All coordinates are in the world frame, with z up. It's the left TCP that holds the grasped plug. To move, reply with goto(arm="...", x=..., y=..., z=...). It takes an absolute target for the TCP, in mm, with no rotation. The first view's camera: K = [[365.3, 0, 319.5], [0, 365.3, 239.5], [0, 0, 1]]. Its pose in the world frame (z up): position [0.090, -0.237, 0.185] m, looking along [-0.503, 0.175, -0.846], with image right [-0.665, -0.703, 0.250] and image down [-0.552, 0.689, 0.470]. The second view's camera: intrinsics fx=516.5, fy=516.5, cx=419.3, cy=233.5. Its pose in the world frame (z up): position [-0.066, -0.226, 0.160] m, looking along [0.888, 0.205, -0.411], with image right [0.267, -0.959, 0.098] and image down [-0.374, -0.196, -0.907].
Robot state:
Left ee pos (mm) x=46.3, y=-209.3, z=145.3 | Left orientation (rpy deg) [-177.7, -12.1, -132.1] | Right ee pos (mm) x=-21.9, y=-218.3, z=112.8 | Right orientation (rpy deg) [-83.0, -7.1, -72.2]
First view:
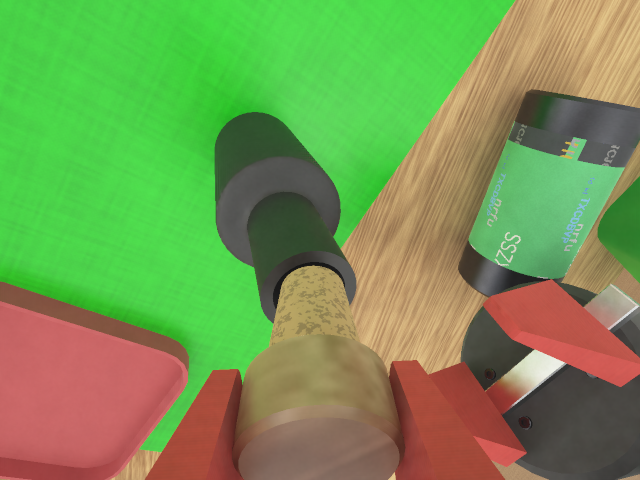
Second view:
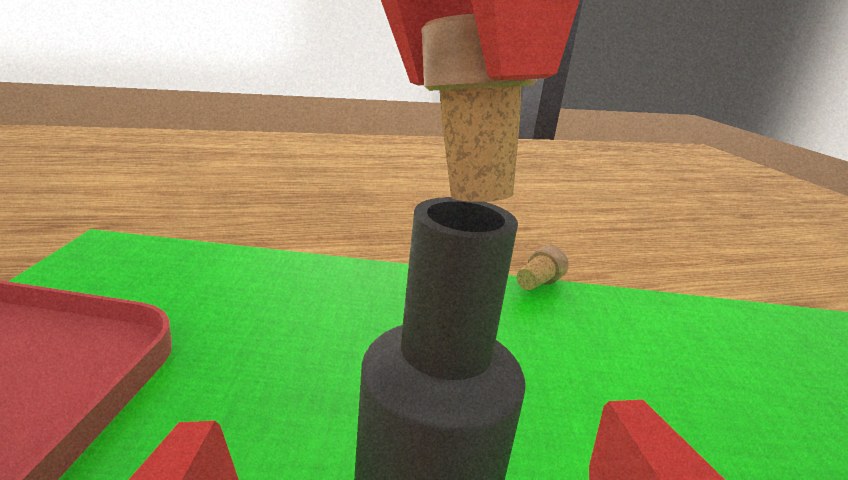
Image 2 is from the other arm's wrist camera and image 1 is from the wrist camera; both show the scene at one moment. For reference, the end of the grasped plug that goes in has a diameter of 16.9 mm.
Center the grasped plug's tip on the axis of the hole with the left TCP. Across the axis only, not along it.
goto(arm="left", x=43.2, y=-206.8, z=145.3)

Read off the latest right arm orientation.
[-83.0, -7.1, -72.2]
